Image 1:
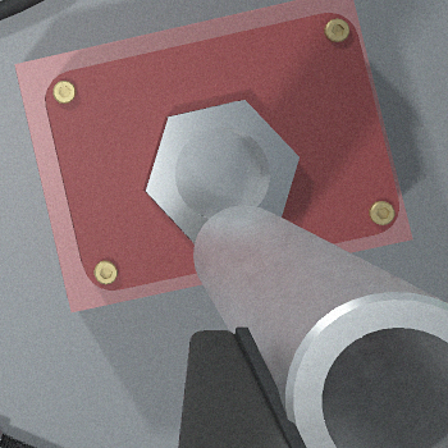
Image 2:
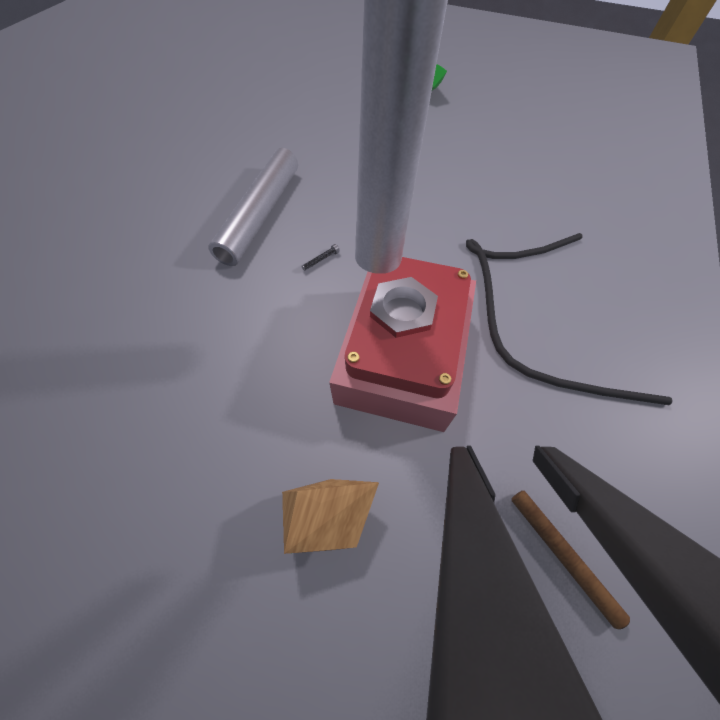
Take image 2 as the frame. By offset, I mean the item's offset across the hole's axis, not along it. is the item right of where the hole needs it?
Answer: no

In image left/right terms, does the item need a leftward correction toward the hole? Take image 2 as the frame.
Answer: No

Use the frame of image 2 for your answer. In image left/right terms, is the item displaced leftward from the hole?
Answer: Yes

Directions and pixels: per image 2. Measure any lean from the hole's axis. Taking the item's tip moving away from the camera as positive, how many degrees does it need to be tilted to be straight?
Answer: 5°

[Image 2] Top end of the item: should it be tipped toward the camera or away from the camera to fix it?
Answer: toward

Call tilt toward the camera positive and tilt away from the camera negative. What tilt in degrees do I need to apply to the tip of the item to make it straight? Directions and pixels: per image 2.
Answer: -5°

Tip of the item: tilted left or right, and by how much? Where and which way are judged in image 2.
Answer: Left by 2°

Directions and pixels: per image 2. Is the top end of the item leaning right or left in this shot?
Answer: Right.

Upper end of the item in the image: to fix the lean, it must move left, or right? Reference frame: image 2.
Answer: left

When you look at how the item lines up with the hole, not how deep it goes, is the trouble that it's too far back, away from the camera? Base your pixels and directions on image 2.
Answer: Yes
